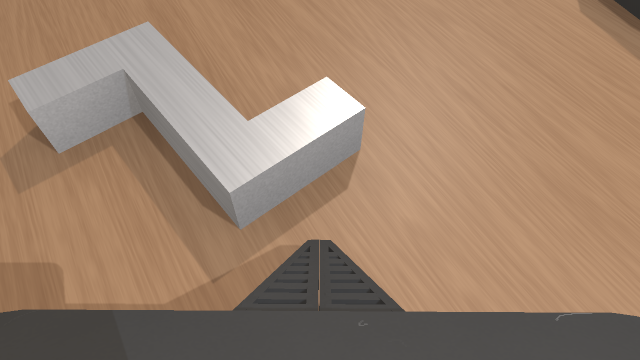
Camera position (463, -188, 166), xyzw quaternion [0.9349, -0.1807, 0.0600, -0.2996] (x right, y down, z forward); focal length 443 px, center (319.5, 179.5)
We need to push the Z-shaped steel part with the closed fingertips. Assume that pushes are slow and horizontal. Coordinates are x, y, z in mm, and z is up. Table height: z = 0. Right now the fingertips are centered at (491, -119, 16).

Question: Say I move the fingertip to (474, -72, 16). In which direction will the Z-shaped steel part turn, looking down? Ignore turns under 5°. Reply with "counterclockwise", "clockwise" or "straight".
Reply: straight
